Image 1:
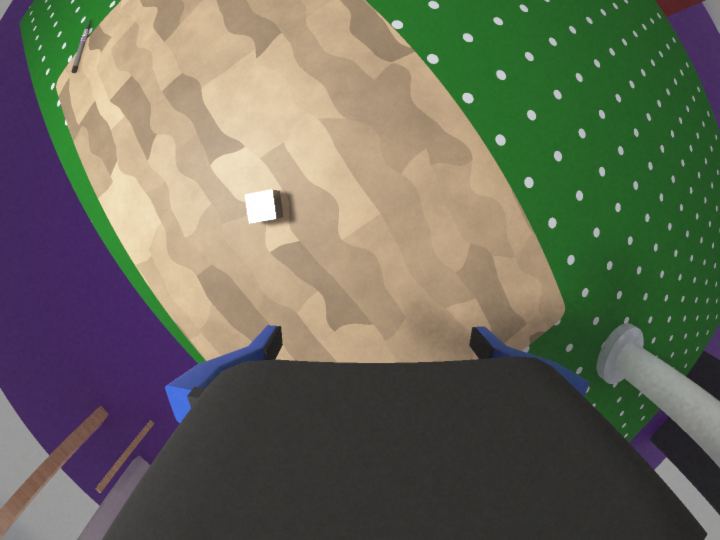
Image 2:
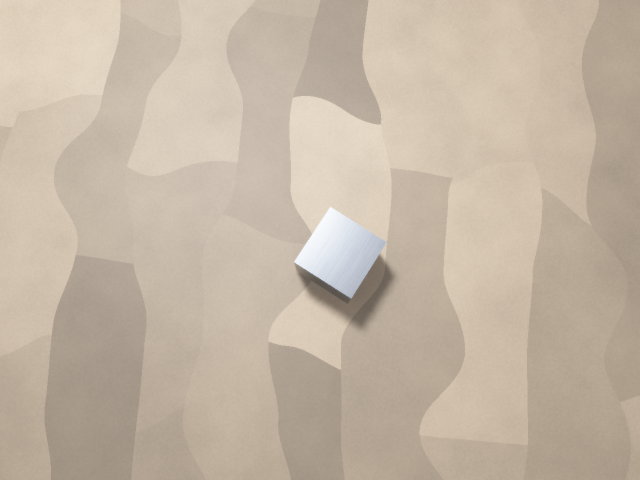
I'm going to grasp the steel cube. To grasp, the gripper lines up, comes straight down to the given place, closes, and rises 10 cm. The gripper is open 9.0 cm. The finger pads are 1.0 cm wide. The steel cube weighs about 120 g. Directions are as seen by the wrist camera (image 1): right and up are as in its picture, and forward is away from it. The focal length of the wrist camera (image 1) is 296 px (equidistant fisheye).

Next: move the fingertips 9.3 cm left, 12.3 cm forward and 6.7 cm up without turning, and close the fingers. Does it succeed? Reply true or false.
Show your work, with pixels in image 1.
Open fingertips: [222, 231] and [315, 229]
Their height above the table: 0.8 cm
Way in: clear.
Between the pads: nothing. They close 0.3 cm to the side of it.
Answer: false

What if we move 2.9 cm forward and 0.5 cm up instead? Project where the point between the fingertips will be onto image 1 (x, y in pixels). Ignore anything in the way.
[375, 317]

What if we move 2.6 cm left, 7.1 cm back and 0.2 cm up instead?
[283, 398]

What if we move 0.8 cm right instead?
[395, 337]

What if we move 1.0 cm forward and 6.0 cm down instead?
[375, 438]

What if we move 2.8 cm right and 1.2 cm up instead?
[438, 311]

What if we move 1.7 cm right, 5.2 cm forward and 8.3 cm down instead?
[395, 432]

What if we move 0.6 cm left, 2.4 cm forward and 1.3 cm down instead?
[364, 352]

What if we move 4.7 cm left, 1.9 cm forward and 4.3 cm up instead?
[286, 248]
